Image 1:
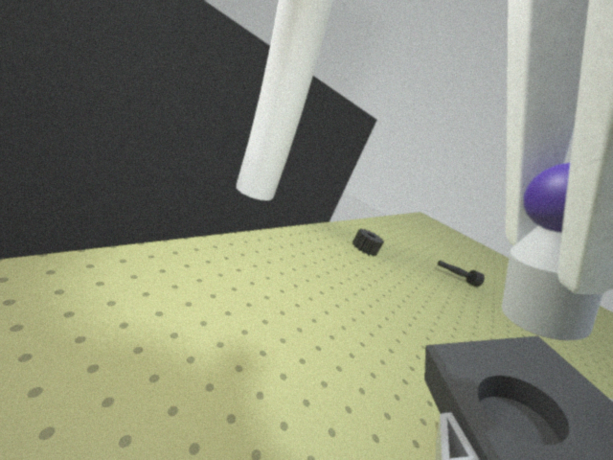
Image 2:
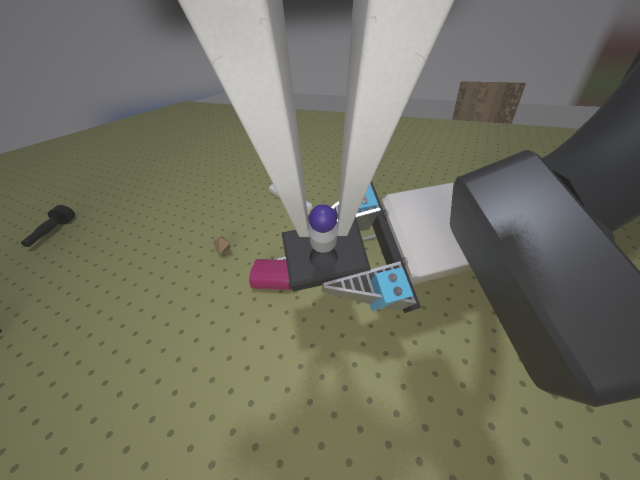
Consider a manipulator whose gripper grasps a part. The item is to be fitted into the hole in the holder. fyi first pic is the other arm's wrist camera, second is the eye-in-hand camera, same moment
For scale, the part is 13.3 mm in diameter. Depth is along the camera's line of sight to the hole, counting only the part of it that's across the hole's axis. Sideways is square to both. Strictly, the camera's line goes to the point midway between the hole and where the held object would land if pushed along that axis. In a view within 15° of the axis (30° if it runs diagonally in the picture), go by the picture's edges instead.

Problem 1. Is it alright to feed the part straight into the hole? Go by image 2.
Yes. It's lined up and straight, so push it straight in.

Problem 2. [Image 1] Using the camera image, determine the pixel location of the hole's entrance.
[519, 405]

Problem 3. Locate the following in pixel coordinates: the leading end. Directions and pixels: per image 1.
[542, 317]

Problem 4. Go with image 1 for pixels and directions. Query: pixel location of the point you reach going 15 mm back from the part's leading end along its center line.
[557, 249]

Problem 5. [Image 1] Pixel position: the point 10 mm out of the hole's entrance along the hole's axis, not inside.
[526, 373]

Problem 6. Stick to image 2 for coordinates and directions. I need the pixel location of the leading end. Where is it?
[323, 240]

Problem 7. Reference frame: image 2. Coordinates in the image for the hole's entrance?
[323, 257]

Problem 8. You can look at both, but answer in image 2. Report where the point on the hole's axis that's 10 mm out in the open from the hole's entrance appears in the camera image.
[323, 251]

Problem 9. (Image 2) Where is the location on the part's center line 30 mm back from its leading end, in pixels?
[322, 212]

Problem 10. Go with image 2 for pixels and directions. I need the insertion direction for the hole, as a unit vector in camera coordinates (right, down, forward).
[0.00, 0.38, 0.92]

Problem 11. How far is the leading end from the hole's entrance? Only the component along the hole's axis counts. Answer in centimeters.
2.48 cm

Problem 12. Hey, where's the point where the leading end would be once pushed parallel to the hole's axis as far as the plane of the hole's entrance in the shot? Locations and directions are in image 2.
[323, 256]

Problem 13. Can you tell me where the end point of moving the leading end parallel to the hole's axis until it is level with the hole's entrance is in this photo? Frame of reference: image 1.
[523, 406]
